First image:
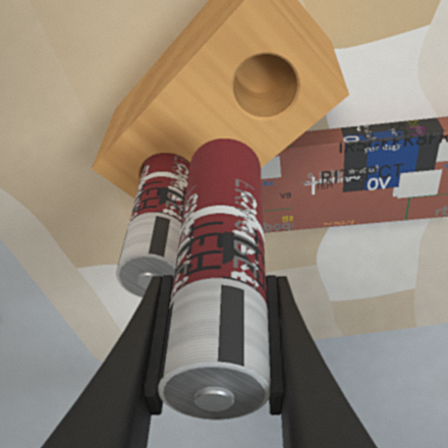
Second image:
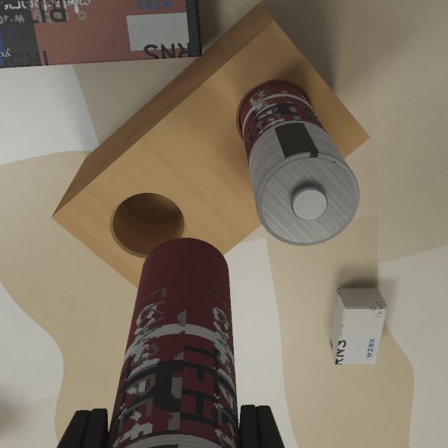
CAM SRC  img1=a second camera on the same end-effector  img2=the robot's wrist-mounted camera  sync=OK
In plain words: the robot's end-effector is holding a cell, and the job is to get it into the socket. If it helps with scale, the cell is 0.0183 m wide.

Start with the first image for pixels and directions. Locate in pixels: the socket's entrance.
[265, 88]
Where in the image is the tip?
[225, 169]
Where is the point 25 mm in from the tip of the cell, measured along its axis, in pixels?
[222, 233]
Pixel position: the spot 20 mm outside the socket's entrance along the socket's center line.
[267, 121]
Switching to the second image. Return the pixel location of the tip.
[185, 274]
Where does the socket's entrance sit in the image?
[148, 225]
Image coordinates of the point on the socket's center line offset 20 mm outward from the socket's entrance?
[139, 267]
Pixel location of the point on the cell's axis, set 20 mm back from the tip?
[181, 339]
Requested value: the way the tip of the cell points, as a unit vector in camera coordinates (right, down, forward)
[-0.10, -0.37, 0.92]
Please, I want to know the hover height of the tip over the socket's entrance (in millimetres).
32.4 mm
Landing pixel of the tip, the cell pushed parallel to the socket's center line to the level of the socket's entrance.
[190, 204]
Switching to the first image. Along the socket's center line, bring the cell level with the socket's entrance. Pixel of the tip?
[228, 109]
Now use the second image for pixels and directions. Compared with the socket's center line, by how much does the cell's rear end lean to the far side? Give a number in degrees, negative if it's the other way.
0
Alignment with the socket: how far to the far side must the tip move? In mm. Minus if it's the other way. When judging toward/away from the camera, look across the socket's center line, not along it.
+7.8
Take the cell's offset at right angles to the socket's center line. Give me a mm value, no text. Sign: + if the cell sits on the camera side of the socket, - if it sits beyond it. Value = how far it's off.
7.8
